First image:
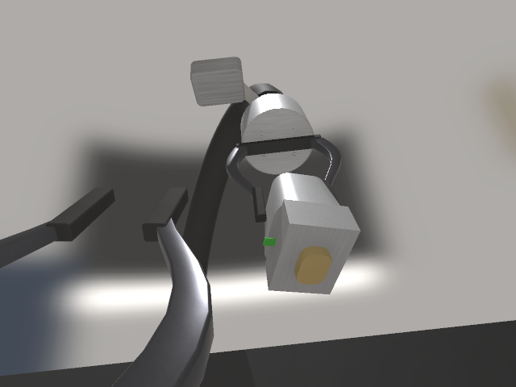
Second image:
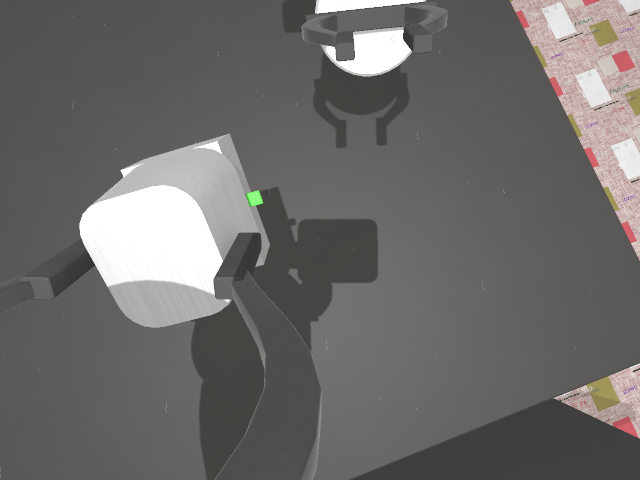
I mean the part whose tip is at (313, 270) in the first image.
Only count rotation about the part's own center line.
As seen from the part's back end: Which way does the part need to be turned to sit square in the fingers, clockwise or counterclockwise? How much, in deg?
Clockwise, 16°

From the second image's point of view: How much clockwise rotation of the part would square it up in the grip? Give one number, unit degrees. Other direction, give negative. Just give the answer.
16
